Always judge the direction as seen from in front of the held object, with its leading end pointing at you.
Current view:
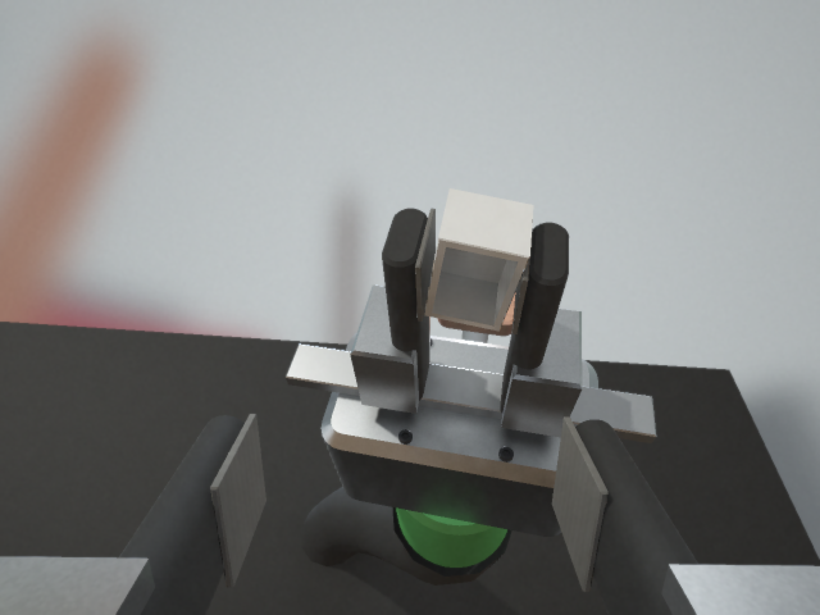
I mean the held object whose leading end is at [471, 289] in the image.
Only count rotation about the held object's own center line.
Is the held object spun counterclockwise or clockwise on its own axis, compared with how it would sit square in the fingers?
clockwise
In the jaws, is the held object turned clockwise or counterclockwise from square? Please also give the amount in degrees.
clockwise, 8 degrees
